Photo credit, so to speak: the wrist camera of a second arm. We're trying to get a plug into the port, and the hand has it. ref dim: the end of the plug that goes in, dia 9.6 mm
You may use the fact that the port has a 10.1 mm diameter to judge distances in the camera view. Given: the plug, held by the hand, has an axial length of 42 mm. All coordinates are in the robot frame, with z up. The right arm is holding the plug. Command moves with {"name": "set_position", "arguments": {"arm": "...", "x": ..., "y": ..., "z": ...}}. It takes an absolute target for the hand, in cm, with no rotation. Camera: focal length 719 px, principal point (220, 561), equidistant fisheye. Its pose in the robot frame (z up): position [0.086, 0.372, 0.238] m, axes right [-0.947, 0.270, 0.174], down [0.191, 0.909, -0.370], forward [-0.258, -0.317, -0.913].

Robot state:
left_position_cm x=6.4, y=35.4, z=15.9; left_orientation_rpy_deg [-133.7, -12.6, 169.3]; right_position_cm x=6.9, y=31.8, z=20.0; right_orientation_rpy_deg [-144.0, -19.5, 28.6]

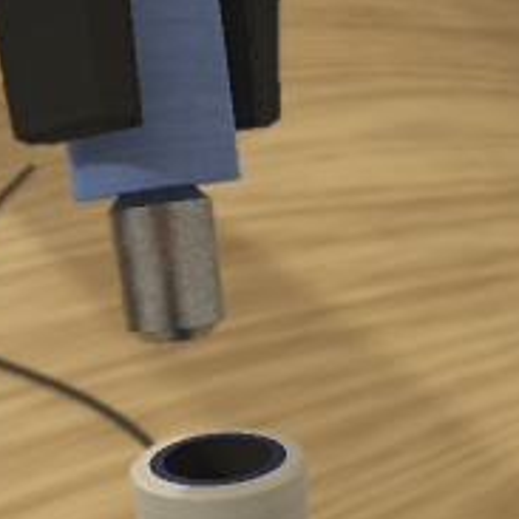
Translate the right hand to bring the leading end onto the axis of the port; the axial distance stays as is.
{"name": "set_position", "arguments": {"arm": "right", "x": 6.8, "y": 32.3, "z": 20.4}}
